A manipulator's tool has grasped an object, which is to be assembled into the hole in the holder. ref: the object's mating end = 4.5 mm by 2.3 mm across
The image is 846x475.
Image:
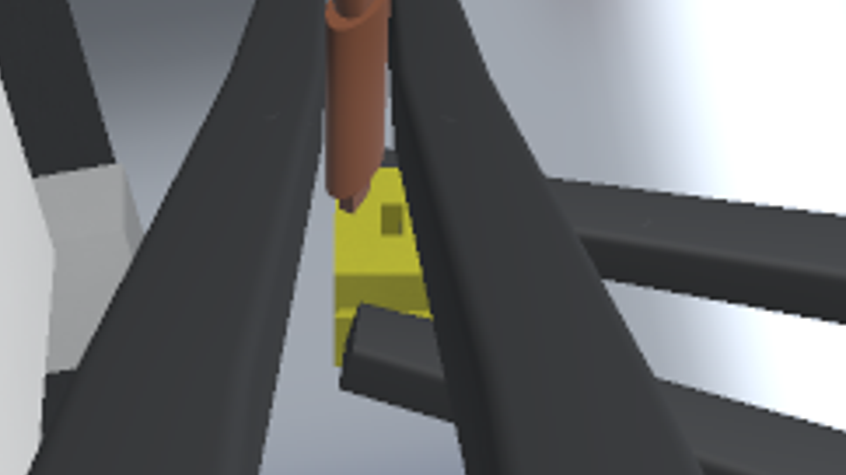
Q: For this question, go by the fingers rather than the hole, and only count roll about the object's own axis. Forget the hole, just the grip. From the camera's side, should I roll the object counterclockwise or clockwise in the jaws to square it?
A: counterclockwise
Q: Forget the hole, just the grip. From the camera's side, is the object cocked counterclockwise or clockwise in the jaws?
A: clockwise
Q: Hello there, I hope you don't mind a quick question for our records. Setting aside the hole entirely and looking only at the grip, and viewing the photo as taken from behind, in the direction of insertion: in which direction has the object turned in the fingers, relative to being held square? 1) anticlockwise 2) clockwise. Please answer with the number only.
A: 2
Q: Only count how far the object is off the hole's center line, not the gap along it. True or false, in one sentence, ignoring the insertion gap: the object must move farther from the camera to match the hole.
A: False, it must not move farther from the camera.
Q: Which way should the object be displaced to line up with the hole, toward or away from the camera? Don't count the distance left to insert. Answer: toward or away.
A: toward
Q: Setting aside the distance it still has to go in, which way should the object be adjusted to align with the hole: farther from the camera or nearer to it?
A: Nearer
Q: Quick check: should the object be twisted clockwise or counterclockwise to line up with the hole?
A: counterclockwise
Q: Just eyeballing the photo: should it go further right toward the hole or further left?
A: It should go further right.
